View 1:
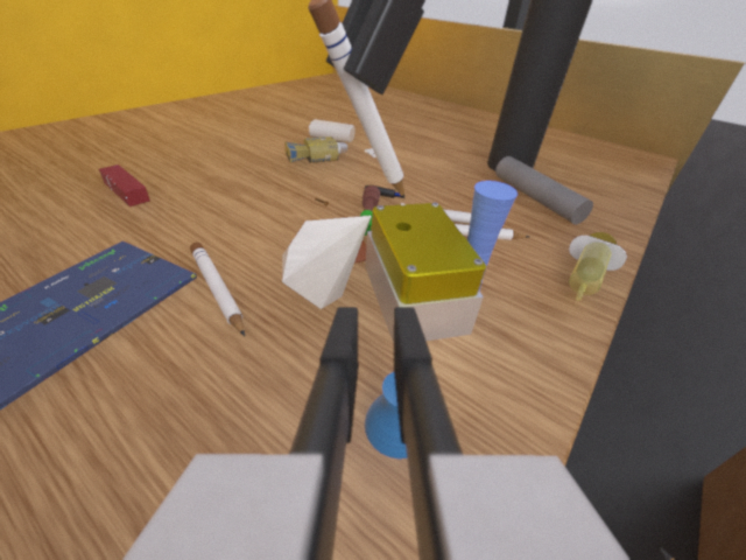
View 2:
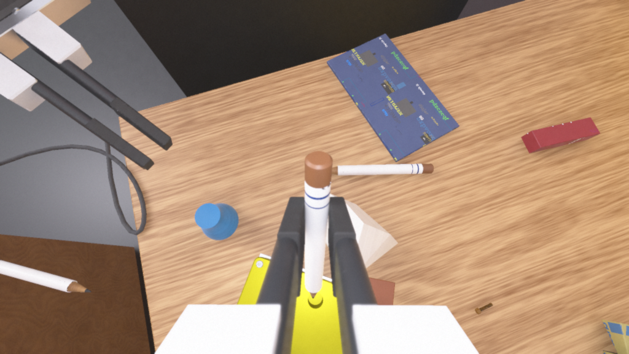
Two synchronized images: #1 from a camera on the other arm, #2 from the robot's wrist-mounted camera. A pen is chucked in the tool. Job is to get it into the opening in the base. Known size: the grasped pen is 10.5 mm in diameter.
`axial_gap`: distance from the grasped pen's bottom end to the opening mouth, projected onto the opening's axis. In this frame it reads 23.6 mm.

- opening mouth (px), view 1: [403, 226]
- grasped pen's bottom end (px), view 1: [404, 198]
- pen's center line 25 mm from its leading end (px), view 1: [391, 169]
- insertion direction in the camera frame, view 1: [-0.06, 0.77, 0.63]
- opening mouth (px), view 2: [315, 300]
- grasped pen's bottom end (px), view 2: [313, 297]
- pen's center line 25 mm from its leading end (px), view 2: [313, 279]
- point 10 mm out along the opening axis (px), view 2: [315, 302]
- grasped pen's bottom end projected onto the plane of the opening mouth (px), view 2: [313, 294]
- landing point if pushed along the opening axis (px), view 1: [400, 229]
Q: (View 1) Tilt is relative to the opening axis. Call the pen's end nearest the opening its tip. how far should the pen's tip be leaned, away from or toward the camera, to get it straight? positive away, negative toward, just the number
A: -19°
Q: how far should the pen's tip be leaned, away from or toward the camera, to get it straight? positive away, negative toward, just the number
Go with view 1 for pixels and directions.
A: -19°
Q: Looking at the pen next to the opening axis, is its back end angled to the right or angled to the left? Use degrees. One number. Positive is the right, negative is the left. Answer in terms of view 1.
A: -23
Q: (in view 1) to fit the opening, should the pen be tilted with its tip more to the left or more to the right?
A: left
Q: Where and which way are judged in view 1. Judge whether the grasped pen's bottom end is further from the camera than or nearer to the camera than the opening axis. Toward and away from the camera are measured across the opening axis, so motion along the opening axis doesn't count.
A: nearer
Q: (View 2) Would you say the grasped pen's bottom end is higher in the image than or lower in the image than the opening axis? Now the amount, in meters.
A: higher, 0.0041 m
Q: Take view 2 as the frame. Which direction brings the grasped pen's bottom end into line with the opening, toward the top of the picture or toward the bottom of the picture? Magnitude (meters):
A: down, 0.0041 m
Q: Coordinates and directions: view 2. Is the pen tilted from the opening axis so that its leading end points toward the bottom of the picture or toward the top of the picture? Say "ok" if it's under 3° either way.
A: down
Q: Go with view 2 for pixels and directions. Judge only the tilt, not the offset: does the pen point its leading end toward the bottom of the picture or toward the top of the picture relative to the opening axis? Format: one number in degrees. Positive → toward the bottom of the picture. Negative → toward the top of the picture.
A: 30
